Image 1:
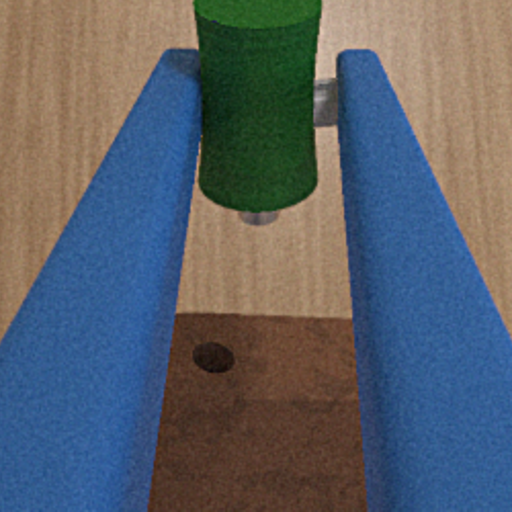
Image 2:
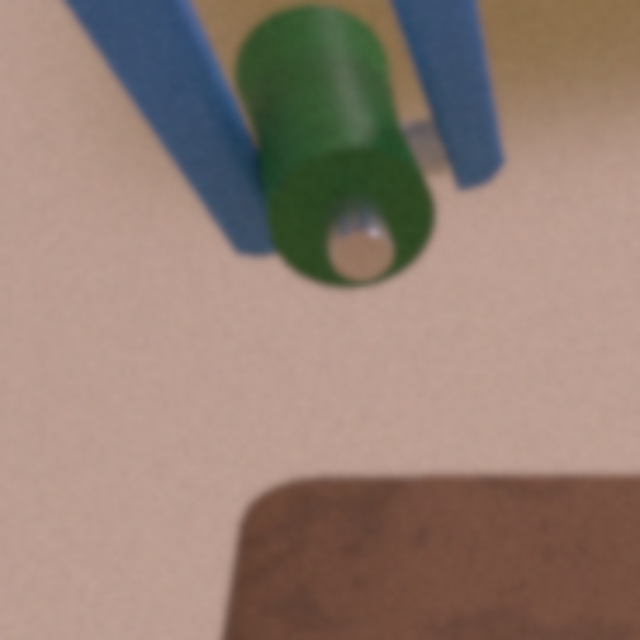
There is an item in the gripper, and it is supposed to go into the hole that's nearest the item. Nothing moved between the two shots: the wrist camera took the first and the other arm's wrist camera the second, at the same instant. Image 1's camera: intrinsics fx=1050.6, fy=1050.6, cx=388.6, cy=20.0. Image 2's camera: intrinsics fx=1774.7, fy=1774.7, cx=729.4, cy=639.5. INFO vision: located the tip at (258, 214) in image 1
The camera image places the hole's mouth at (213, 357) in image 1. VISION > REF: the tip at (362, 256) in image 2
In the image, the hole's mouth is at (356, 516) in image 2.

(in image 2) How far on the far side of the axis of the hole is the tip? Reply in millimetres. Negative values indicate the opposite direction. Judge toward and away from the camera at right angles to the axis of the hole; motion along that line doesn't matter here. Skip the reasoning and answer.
-3.9
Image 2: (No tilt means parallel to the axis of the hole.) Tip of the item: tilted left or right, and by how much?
Right by 13°
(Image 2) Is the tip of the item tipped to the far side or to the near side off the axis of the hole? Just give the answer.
near side
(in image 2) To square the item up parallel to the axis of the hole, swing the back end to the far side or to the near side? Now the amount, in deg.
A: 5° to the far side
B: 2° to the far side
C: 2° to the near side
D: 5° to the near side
D
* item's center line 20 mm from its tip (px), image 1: (258, 88)
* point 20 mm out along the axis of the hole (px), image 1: (244, 253)
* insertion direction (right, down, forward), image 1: [-0.29, 0.89, 0.36]
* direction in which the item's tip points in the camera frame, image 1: [-0.05, 0.92, 0.40]
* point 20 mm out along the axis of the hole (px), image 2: (372, 360)
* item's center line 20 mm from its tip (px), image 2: (330, 140)
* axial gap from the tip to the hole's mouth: 30.1 mm
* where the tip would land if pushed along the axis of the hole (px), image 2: (336, 484)
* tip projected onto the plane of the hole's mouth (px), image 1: (209, 377)
